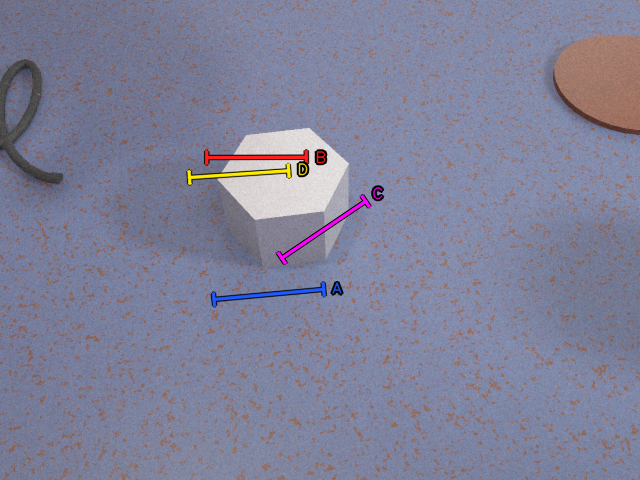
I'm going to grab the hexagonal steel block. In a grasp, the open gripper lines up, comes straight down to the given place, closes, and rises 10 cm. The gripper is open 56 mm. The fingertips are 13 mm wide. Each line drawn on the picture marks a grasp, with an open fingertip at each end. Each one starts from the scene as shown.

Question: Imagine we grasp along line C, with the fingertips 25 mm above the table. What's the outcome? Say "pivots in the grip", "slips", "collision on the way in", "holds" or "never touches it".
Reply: slips

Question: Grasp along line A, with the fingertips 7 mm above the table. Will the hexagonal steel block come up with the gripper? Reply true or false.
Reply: false
